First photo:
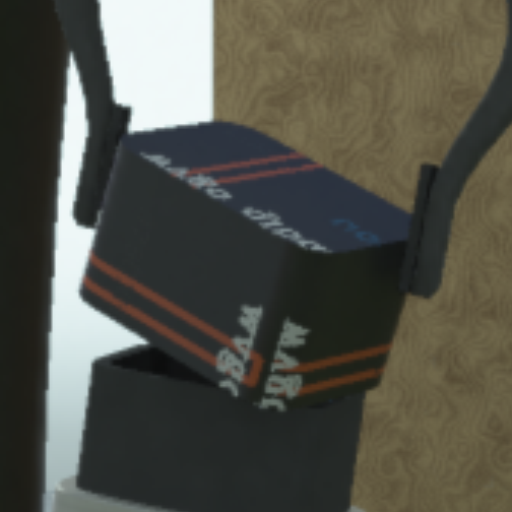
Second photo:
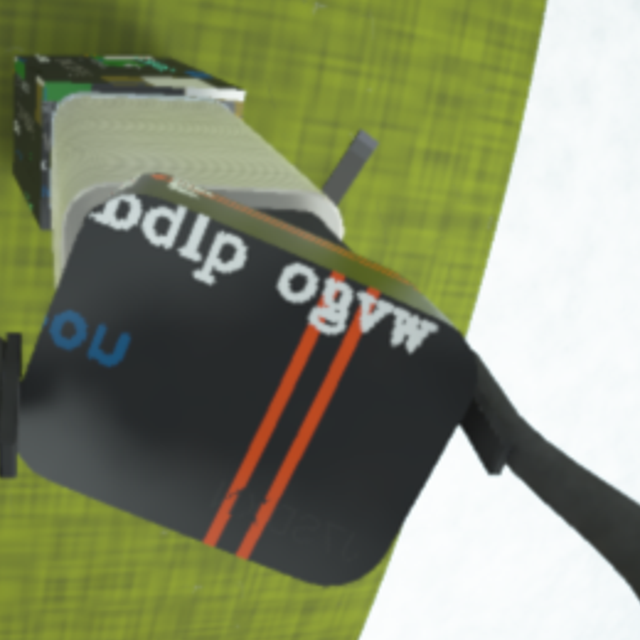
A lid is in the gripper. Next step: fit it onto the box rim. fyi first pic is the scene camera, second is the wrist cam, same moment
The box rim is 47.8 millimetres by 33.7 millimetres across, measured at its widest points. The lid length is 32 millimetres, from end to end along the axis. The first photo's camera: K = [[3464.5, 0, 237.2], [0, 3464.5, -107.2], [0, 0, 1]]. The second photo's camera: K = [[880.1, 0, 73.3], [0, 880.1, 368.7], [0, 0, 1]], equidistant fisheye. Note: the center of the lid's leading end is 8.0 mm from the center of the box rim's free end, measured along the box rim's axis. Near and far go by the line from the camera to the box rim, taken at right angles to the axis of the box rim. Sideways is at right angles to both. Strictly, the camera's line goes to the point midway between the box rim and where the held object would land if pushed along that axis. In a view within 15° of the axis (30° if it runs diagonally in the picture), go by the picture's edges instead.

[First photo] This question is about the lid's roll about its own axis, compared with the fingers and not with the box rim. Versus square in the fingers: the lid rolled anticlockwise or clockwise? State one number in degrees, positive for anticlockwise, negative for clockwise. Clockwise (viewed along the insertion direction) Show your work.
Across its leading end, its midline runs from (128, 276) to (334, 400)
Square in the fingers, that would run from (104, 285) to (356, 389)
So it's rolled about 19° clockwise
Answer: -19

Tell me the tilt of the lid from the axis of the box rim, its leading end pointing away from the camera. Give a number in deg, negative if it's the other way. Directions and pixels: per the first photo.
12

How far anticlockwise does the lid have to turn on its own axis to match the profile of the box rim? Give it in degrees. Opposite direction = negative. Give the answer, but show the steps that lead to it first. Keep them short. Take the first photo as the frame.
Across its leading end, its midline runs from (128, 276) to (334, 400)
Matched to the box rim, that would run from (104, 285) to (355, 390)
So it's rolled about 18° clockwise
Answer: 18

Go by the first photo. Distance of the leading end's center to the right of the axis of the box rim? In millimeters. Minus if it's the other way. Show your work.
Leading end at (228, 337), box rim at (230, 374)
Gap along the axis ≈ 8.0 mm
Pushed straight on, it lands at (223, 377)
Its miss has a component of 6.6 px to the left
Scale that way ≈ 5.18 px/mm
Offset = 6.6 / 5.18 = 1.3 mm
Answer: -1.3

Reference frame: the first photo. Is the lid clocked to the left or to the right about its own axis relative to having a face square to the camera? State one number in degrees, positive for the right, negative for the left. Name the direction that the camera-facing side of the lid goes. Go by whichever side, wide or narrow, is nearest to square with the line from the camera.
-34

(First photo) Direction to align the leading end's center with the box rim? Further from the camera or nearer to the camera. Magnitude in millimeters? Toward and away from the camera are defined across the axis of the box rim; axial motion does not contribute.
further, 4.4 mm

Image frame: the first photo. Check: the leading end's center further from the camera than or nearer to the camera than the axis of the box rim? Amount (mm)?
nearer, 4.4 mm
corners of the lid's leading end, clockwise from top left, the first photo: (60, 289), (192, 264), (397, 384), (268, 416)
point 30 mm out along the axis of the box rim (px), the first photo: (251, 222)
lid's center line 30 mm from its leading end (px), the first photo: (270, 195)
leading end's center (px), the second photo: (237, 336)
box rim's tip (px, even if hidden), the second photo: (225, 341)
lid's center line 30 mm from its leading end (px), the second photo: (242, 398)
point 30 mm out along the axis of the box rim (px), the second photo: (266, 432)
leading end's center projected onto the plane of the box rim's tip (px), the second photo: (227, 317)

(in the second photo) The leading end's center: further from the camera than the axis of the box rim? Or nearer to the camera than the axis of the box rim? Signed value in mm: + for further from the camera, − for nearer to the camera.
-4.1

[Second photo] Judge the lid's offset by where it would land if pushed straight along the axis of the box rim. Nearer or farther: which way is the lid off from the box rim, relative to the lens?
Nearer
